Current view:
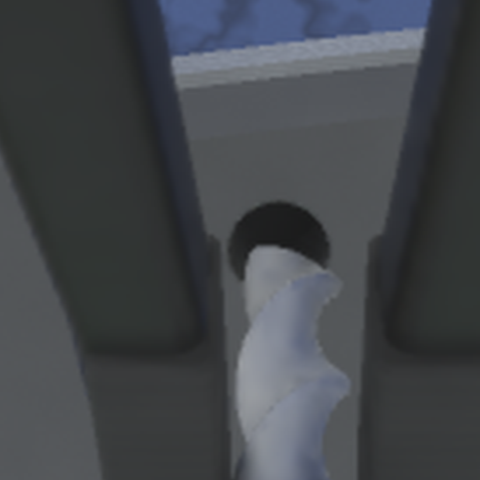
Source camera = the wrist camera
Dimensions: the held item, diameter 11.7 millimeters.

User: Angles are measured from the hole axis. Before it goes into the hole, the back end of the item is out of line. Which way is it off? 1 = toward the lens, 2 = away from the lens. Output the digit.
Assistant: 2
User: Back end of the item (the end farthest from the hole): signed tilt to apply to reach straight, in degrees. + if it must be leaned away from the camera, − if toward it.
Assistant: -3.4°
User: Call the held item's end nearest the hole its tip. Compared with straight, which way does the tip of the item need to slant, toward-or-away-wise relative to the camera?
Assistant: Away from the camera
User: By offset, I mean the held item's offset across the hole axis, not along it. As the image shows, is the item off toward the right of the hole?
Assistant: Yes
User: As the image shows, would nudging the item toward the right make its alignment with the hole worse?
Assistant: Yes
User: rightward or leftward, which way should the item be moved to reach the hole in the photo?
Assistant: leftward
